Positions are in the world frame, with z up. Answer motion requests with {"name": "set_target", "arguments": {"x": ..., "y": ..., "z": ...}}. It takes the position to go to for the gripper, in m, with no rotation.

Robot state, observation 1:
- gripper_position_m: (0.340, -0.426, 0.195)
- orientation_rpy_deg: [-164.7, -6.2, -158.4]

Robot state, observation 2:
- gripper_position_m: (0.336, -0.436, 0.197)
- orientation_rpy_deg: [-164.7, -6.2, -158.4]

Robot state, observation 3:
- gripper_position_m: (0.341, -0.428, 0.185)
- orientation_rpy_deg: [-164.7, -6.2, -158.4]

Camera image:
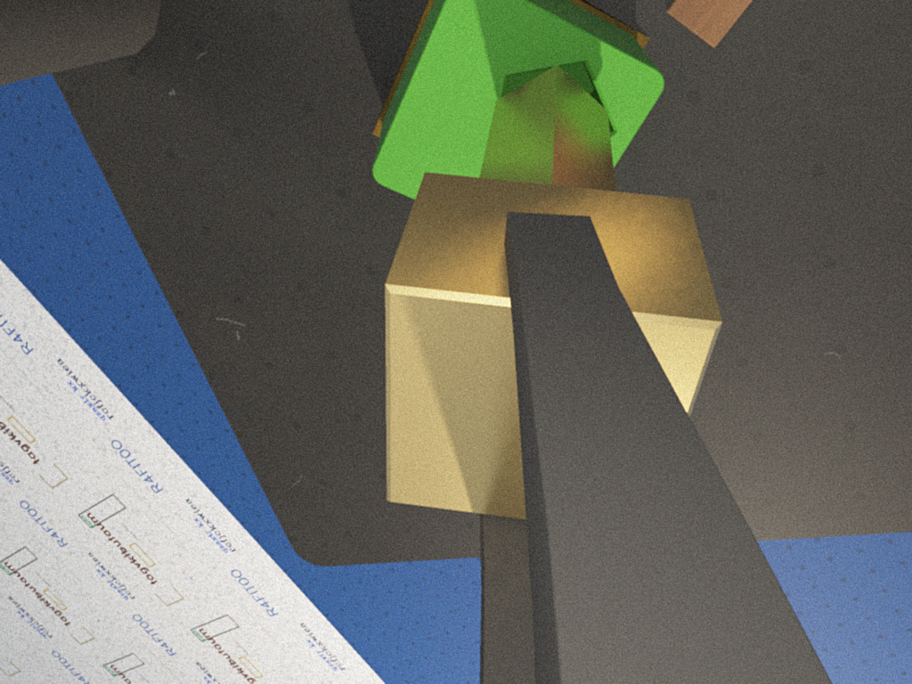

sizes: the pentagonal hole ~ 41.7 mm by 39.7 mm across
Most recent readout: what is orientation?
[-164.7, -6.2, -158.4]
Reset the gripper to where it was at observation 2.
{"name": "set_target", "arguments": {"x": 0.336, "y": -0.436, "z": 0.197}}
